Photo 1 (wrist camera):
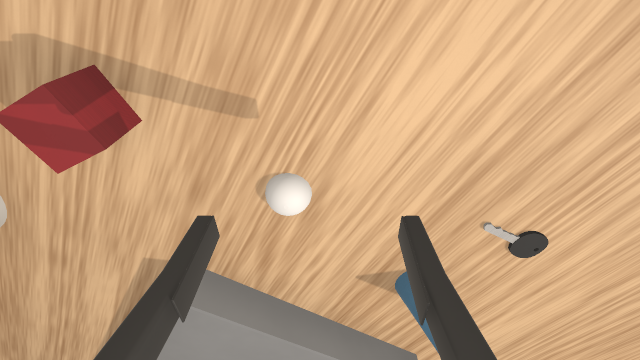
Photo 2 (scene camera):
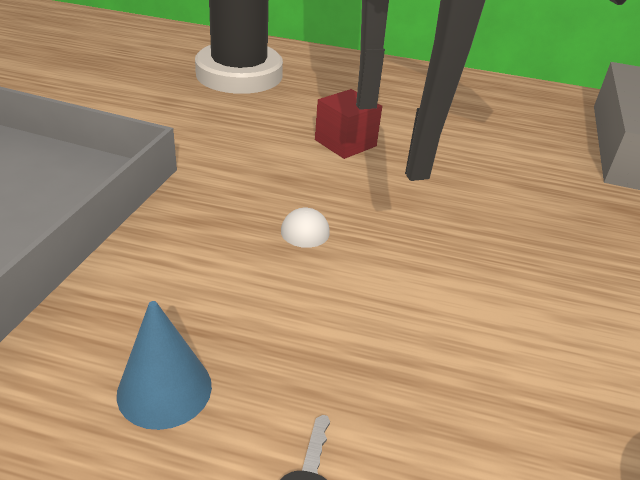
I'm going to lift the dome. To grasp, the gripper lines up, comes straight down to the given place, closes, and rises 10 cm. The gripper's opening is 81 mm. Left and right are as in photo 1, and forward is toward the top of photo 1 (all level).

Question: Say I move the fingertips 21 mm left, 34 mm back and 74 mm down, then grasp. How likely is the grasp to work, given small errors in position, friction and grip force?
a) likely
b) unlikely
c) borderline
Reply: b
